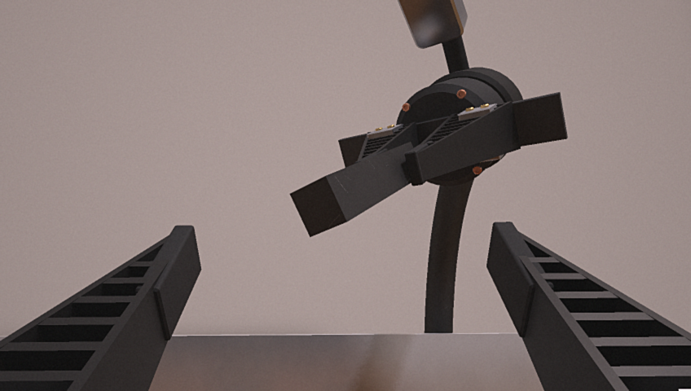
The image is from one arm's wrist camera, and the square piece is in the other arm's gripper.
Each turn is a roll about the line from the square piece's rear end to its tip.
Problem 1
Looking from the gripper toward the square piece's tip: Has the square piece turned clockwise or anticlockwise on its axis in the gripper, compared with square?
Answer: clockwise

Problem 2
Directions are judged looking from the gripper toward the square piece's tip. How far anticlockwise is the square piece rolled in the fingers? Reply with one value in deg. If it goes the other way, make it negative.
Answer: -14

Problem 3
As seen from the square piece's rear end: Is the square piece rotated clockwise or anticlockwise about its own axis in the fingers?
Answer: clockwise

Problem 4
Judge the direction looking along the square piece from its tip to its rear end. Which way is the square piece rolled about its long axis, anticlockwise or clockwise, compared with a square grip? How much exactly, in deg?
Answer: anticlockwise, 14°
